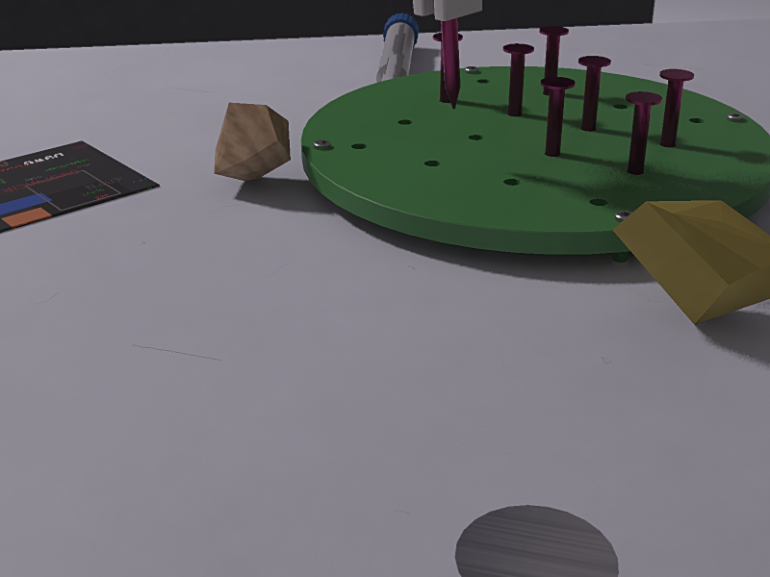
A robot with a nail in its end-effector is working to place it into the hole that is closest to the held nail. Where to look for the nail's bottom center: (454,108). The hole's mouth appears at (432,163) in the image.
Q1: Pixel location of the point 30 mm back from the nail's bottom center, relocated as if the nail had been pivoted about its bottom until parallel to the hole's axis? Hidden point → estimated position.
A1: (456,25)

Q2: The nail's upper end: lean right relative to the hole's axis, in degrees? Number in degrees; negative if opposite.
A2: -5

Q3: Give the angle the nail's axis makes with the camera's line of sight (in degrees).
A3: 71°

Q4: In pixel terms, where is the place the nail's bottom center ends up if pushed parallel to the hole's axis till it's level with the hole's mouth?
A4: (452,162)

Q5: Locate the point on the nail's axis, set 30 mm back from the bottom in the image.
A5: (449,26)

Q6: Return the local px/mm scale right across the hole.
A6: 2.7
